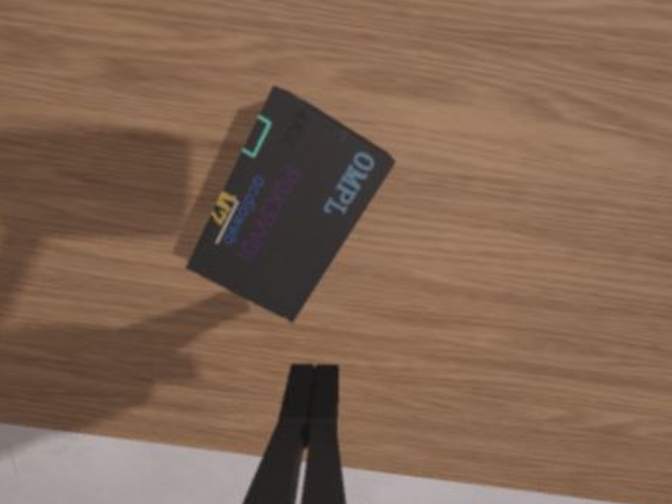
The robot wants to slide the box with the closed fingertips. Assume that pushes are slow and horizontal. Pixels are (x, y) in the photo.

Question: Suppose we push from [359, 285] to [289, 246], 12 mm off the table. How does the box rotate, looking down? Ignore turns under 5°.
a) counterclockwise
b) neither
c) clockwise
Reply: c

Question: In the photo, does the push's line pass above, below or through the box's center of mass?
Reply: Below it

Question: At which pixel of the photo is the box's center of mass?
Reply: [292, 206]

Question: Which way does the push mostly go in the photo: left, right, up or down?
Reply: left
